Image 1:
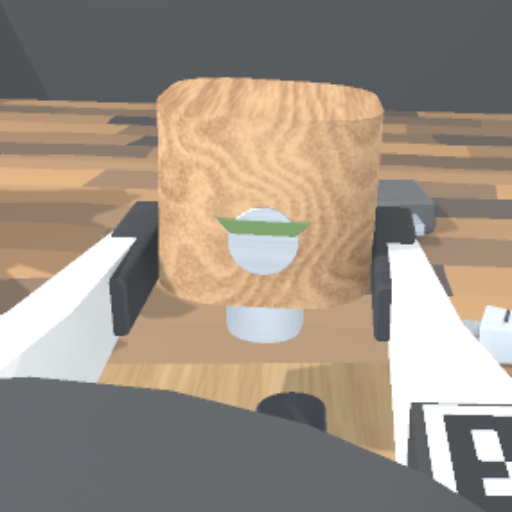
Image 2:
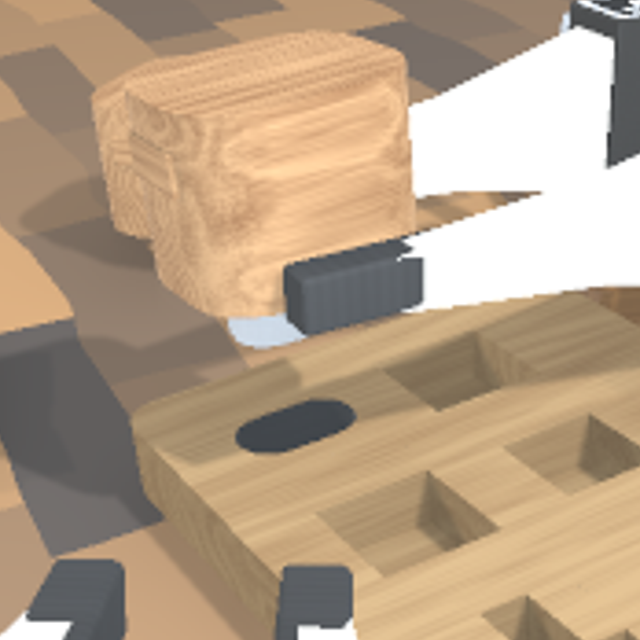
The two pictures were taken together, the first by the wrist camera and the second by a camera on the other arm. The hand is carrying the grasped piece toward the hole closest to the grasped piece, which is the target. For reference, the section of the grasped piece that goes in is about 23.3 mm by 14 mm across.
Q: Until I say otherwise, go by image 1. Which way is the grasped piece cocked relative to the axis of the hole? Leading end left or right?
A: Left
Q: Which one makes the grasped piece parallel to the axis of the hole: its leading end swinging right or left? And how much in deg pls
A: Right, 3°
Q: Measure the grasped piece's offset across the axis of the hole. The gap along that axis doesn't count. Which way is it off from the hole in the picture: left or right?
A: Left
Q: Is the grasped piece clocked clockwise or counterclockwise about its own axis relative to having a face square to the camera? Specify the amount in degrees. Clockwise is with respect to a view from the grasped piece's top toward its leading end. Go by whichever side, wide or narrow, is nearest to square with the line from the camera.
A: Clockwise, 3°
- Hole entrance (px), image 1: [290, 421]
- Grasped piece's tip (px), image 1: [266, 317]
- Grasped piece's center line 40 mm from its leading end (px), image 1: [273, 106]
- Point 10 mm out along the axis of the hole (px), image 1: [290, 376]
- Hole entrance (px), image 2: [295, 425]
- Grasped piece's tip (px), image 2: [295, 322]
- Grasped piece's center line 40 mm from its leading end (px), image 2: [264, 81]
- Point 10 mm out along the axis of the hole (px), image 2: [290, 377]
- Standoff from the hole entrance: 22.6 mm
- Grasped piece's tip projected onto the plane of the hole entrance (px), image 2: [307, 436]
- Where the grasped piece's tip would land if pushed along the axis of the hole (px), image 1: [267, 421]
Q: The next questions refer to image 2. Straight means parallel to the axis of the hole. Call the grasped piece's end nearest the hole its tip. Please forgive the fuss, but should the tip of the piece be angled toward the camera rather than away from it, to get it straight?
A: No
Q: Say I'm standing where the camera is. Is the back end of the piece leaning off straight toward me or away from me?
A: Away
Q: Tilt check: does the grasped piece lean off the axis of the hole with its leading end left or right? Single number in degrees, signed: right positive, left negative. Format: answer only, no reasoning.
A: +1
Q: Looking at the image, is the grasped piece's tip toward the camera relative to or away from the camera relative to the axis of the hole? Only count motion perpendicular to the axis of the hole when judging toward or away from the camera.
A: Toward
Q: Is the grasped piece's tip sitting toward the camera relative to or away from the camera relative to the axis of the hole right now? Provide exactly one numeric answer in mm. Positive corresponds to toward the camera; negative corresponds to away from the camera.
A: +4.2
